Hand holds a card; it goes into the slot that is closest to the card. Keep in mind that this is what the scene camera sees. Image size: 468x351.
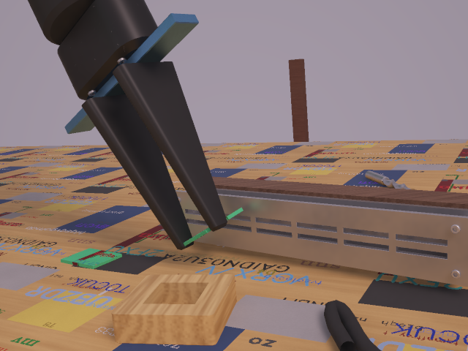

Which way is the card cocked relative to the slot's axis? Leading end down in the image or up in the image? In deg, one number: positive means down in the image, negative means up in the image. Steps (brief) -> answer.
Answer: Leading end at (230, 215)
30 mm back along its center line: (197, 236)
If it were straight, that would be at (197, 229)
The difference has a component of 6.8 px down in the image
At about 1.79 px/mm, that's 6.8 / 1.79 = 3.8 mm
Its rear end leans asin(3.8 / 30) = 7° that way, so its leading end points up in the image
Answer: -7

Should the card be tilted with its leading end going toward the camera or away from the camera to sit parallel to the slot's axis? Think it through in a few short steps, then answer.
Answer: Leading end at (230, 215)
30 mm back along its center line: (197, 236)
If it were straight, that would be at (197, 229)
The difference has a component of 3.9 px away from the camera
At about 1.25 px/mm, that's 3.9 / 1.25 = 3.1 mm
Its rear end leans asin(3.1 / 30) = 6° that way, so its leading end points toward the camera
Answer: Away

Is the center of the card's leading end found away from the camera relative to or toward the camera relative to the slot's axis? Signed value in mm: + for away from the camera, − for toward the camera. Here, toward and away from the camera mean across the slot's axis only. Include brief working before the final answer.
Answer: Leading end at (230, 215), slot at (233, 217)
Gap along the axis ≈ 2.7 mm
Pushed straight in, it lands at (233, 214)
Its miss has a component of 0.7 px toward the camera
Scale that way ≈ 1.24 px/mm
Offset = 0.7 / 1.24 = 0.6 mm
Answer: -0.6

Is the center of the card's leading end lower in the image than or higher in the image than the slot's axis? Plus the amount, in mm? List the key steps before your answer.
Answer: Leading end at (230, 215), slot at (233, 217)
Gap along the axis ≈ 2.7 mm
Pushed straight in, it lands at (233, 214)
Its miss has a component of 2.4 px up in the image
Scale that way ≈ 1.65 px/mm
Offset = 2.4 / 1.65 = 1.5 mm
Answer: Higher, 1.5 mm

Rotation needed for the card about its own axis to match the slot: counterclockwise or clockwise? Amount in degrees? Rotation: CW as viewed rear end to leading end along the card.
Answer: Clockwise, 29°

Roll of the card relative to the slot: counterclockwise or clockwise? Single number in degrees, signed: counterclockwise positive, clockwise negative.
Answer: 29
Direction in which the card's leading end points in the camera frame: [0.63, -0.34, 0.70]
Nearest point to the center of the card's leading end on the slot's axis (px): (231, 218)
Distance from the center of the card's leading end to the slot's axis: 1.6 mm
